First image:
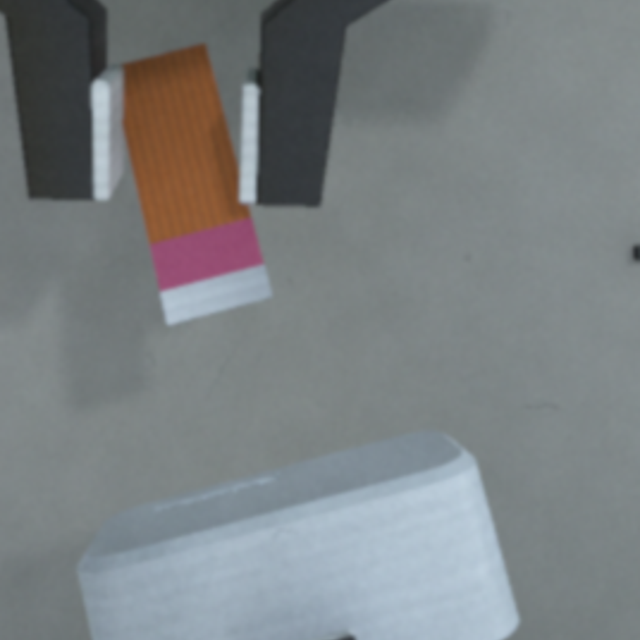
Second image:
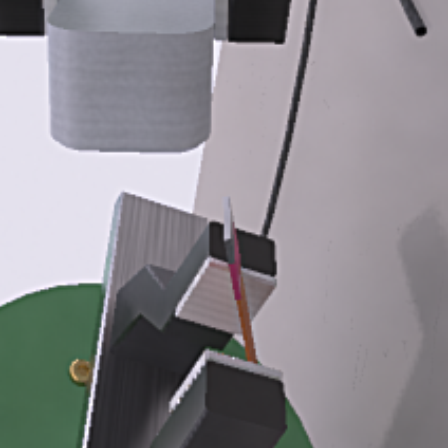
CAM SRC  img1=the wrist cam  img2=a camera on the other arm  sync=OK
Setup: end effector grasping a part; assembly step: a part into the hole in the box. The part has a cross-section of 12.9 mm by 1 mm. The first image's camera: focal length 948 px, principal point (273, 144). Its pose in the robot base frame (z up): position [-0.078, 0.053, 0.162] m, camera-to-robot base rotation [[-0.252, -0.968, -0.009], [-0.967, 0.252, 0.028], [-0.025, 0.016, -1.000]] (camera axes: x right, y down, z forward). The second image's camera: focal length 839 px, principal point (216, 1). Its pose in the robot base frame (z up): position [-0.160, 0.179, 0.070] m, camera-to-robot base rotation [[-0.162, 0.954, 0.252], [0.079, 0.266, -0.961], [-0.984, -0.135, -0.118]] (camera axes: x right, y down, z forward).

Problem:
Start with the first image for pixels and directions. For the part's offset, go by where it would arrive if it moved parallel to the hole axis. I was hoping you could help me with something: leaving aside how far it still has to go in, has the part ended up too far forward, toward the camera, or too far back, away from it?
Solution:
back
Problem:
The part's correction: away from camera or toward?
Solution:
Toward the camera.
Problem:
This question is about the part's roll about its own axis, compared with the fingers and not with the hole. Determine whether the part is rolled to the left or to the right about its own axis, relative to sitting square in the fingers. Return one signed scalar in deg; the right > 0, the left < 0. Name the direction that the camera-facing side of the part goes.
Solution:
-3.4
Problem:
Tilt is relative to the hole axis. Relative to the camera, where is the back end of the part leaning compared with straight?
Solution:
Away from the camera
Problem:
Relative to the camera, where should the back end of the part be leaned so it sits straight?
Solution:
Toward the camera
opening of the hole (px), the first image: (217, 493)
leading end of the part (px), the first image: (220, 311)
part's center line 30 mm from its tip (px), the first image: (165, 85)
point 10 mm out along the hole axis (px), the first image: (195, 400)
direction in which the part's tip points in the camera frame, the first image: [0.26, 0.92, -0.31]
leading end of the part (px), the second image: (226, 216)
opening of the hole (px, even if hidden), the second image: (172, 113)
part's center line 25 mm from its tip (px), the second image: (251, 357)
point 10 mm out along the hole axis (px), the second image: (171, 178)
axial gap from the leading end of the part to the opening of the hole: 18.4 mm
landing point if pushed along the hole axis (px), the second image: (231, 102)
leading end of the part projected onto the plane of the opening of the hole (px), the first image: (258, 466)
